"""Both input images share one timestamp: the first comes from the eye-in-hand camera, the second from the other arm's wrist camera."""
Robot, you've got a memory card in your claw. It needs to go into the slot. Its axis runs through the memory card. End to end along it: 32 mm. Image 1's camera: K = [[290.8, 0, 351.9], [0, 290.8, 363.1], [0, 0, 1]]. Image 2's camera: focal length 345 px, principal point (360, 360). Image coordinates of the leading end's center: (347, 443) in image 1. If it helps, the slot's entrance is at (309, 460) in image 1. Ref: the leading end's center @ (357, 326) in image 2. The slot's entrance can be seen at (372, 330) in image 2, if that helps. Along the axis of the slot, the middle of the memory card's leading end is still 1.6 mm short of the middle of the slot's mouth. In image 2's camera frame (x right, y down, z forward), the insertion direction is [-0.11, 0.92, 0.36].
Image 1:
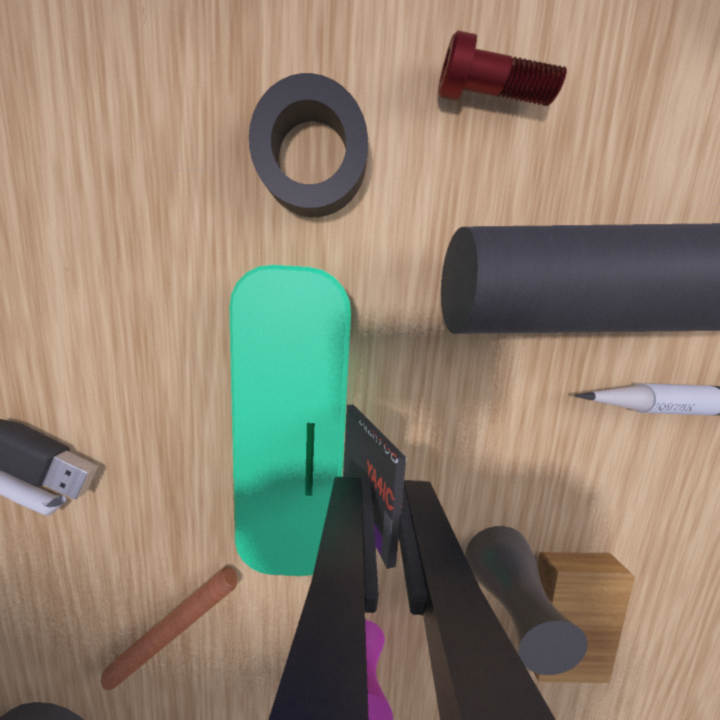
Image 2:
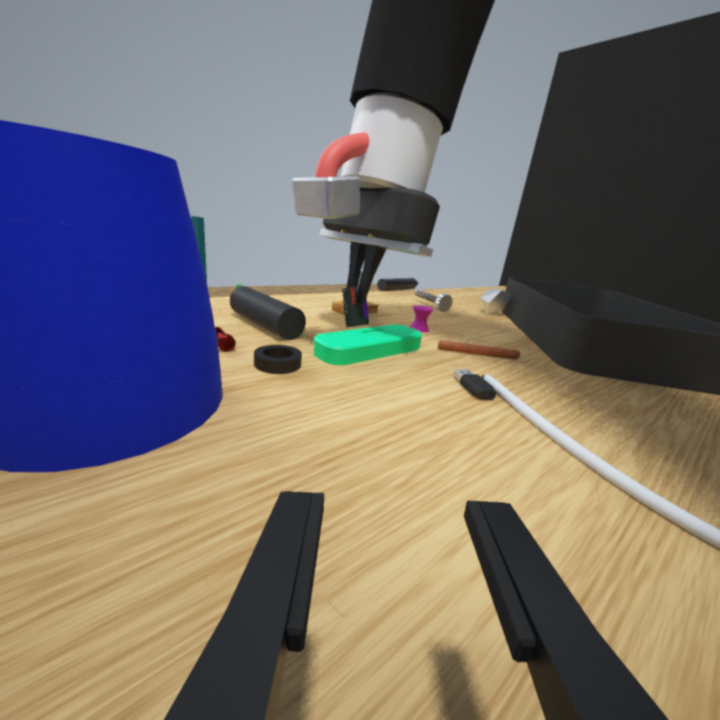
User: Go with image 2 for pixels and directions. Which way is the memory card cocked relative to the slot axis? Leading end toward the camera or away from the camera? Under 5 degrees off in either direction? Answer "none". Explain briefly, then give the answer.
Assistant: If it were straight, the memory card would be seen about 74° from end-on
It's seen about 88° from end-on
Its rear end leans 88 - 74 = 14° away from the camera, so its leading end points toward the camera
=> Toward
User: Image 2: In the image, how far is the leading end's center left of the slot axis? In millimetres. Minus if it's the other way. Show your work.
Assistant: Leading end at (357, 326), slot at (372, 330)
Gap along the axis ≈ 1.6 mm
Pushed straight in, it lands at (357, 327)
Its miss has a component of 15.3 px left
Scale that way ≈ 1.19 px/mm
Offset = 15.3 / 1.19 = 12.9 mm
=> 12.9
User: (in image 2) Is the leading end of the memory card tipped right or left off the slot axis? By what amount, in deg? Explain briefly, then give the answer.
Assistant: Leading end at (357, 326)
30 mm back along its center line: (354, 290)
If it were straight, that would be at (362, 290)
The difference has a component of 8.0 px left
At about 1.21 px/mm, that's 8.0 / 1.21 = 6.6 mm
Its rear end leans asin(6.6 / 30) = 13° that way, so its leading end points right
=> Right, 13 degrees
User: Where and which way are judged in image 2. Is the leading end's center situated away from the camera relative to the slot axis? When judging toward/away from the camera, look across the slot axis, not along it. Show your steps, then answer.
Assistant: Image 2: leading end at (357, 326), slot at (372, 330)
Image 1: leading end at (347, 443), slot at (309, 460)
Let g be the gap along the axis, d the offset away from image 2's camera, and s the offset to the right in image 2
s ≈ -12.9 mm
In image 2 it looks 2.4 mm out along the axis: 0.96 g + 0.28 d + 0.01 s = 2.4
In image 1 it looks 9.5 mm across the axis (right is positive): 0.87 d - 0.5 s = 9.5
Solving: g = 1.6 mm, d = 3.5 mm
=> Yes
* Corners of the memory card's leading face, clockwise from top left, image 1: (346, 404), (353, 404), (349, 479), (342, 480)
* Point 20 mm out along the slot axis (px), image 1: (297, 503)
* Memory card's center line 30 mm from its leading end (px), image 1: (392, 508)
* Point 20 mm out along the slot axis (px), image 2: (375, 307)
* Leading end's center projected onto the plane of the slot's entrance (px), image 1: (347, 440)
